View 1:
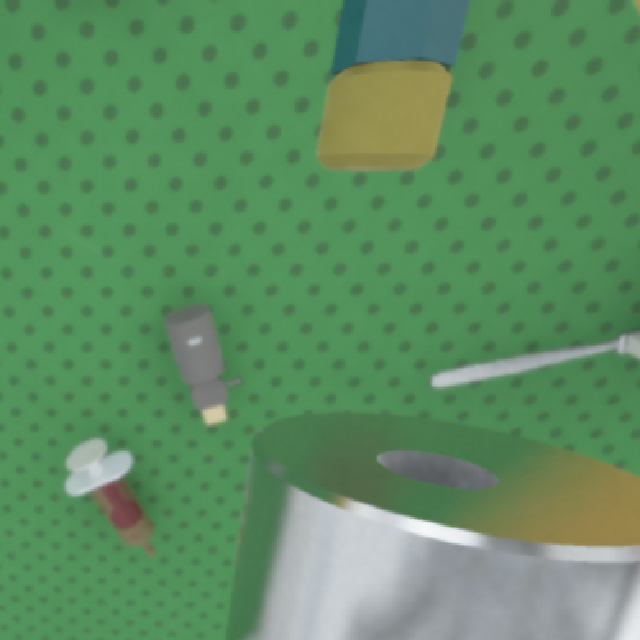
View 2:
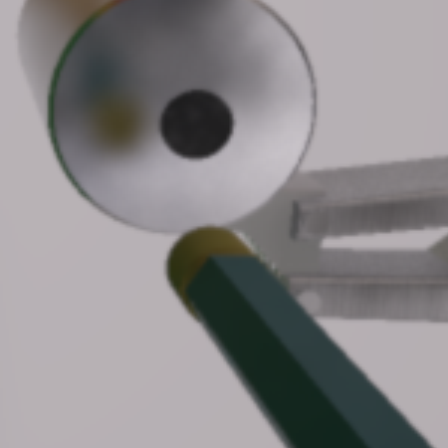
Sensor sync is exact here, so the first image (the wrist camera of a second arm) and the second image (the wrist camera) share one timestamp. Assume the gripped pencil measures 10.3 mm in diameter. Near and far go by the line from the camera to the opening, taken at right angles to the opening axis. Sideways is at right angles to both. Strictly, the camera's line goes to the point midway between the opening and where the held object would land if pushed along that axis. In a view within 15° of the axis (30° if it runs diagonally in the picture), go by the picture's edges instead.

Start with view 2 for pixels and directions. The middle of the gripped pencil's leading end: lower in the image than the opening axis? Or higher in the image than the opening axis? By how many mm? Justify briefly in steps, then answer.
Leading end at [205, 262], opening at [196, 125]
Gap along the axis ≈ 29.8 mm
Pushed straight in, it lands at [156, 185]
Its miss has a component of 61.6 px down in the image
Scale that way ≈ 6.46 px/mm
Offset = 61.6 / 6.46 = 9.5 mm
So: 9.5 mm lower

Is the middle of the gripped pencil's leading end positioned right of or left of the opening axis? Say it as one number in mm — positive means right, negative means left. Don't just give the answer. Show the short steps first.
Leading end at [205, 262], opening at [196, 125]
Gap along the axis ≈ 29.8 mm
Pushed straight in, it lands at [156, 185]
Its miss has a component of 37.0 px left
Scale that way ≈ 6.85 px/mm
Offset = 37.0 / 6.85 = 5.4 mm
So: -5.4

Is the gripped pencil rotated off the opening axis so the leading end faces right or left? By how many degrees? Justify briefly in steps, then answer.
Leading end at [205, 262]
30 mm back along its center line: [305, 387]
If it were straight, that would be at [284, 386]
The difference has a component of 20.6 px right
At about 10.91 px/mm, that's 20.6 / 10.91 = 1.9 mm
Its rear end leans asin(1.9 / 30) = 4° that way, so its leading end points left
So: 4° left

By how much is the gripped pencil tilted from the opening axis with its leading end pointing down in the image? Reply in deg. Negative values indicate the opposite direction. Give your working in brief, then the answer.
Leading end at [205, 262]
30 mm back along its center line: [305, 387]
If it were straight, that would be at [284, 386]
The difference has a component of 0.7 px down in the image
At about 9.79 px/mm, that's 0.7 / 9.79 = 0.1 mm
Its rear end leans asin(0.1 / 30) = 0° that way
So: 0
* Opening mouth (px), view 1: [434, 468]
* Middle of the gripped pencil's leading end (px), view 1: [370, 168]
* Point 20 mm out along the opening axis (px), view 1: [480, 274]
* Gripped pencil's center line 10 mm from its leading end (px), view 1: [393, 52]
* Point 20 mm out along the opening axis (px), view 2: [233, 165]
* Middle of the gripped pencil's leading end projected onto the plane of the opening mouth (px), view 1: [322, 448]

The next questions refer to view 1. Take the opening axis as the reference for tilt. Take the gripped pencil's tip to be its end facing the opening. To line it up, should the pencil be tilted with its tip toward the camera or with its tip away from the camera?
Tilt it 3° with its tip toward the camera.
